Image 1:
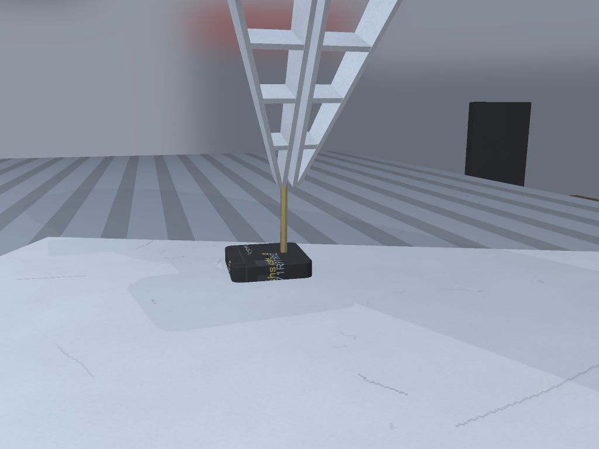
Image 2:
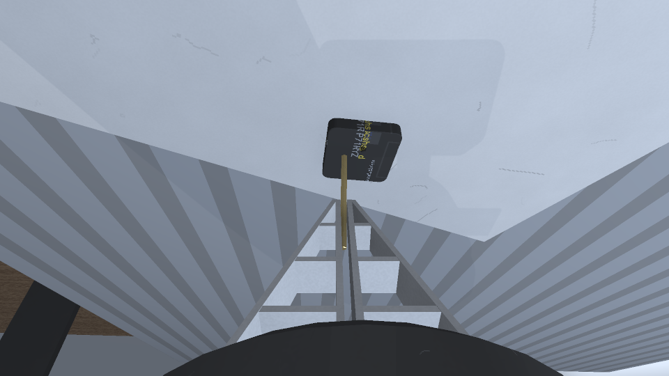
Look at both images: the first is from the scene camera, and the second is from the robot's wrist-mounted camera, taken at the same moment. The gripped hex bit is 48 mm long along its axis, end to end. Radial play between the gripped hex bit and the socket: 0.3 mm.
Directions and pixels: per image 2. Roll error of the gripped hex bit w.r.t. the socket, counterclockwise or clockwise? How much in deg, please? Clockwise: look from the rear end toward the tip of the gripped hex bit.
Unclear from this view: probably between 29° clockwise and 23° counterclockwise. A closer look or another angle would help.
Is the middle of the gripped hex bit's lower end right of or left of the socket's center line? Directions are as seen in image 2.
Left
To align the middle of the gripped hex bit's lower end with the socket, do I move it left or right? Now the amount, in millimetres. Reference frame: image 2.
Right, 8 mm
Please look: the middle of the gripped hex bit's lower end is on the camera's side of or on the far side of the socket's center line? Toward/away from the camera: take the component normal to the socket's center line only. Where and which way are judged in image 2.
Far side
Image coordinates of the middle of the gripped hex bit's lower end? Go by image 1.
[283, 252]
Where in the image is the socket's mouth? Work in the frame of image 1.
[268, 256]
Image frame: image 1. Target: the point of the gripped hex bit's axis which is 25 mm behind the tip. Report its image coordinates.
[284, 195]
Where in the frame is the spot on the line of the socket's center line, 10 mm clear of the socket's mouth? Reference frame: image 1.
[268, 233]
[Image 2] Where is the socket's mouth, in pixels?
[361, 149]
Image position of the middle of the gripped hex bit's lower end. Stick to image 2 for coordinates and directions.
[344, 156]
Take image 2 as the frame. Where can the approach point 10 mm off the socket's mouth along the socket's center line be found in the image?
[362, 166]
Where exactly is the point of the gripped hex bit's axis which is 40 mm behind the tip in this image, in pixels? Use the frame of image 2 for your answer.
[343, 230]
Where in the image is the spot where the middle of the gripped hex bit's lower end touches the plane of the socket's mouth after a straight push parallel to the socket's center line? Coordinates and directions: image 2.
[344, 156]
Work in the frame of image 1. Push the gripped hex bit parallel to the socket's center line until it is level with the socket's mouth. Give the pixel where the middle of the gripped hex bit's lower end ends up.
[283, 252]
